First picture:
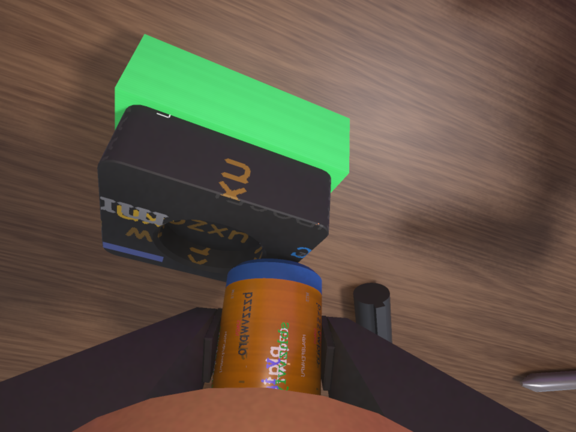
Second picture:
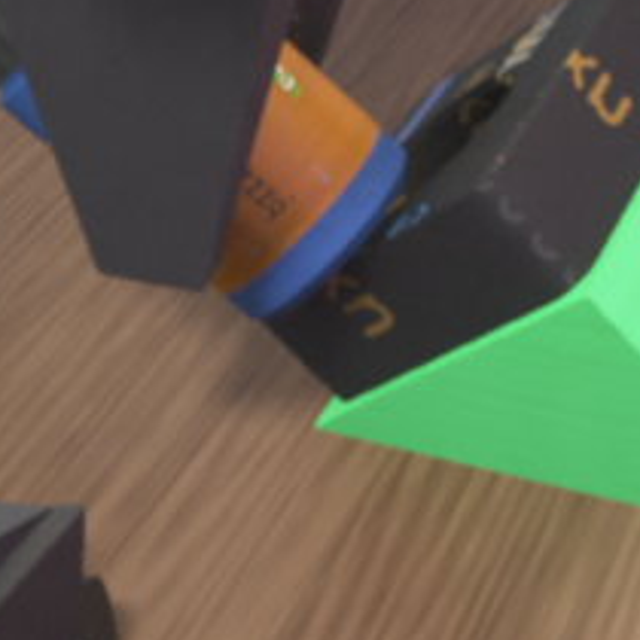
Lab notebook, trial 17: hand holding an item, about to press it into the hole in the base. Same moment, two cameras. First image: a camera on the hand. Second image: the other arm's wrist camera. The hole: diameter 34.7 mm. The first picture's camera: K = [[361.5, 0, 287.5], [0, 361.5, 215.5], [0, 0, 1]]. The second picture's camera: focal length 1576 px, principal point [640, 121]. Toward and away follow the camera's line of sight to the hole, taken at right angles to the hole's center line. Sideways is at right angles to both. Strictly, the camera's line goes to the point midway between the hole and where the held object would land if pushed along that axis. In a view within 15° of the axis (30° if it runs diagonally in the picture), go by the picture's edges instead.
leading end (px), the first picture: [275, 274]
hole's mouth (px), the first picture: [210, 250]
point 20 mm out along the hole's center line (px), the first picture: [196, 308]
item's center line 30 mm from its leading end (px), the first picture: [268, 366]
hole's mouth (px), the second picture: [424, 152]
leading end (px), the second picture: [336, 241]
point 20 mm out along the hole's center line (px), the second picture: [336, 58]
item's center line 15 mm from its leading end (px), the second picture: [259, 172]
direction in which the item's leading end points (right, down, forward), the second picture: [0.68, 0.68, 0.29]
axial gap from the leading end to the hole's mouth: 2.1 mm
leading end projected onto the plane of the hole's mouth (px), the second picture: [346, 251]
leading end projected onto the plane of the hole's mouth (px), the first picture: [275, 269]
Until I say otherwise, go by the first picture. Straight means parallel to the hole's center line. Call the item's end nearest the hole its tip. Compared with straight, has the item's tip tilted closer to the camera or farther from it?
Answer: Closer to the camera.
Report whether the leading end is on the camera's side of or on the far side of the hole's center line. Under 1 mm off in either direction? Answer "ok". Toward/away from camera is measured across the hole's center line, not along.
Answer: far side
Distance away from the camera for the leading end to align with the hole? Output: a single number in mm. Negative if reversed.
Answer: -6.5
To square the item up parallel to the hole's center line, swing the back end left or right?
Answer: left
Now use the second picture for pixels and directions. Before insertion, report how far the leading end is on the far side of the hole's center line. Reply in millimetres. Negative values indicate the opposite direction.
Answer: -15.0
